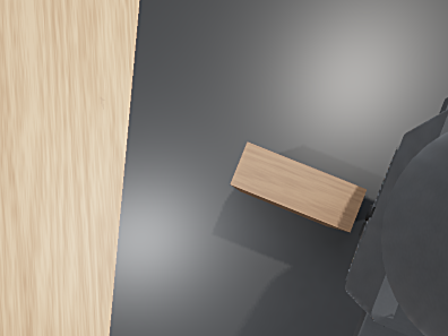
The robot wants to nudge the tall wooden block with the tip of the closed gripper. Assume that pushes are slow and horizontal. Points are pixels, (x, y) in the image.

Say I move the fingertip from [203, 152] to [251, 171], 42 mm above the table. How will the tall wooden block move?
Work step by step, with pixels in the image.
In the image, it goes mostly right.
The center of mass is at [293, 190].
The push's line passes through the center of mass.
Pushing right, through the center of mass, slides it with almost no turn.
Answer: It slides along with almost no turn.
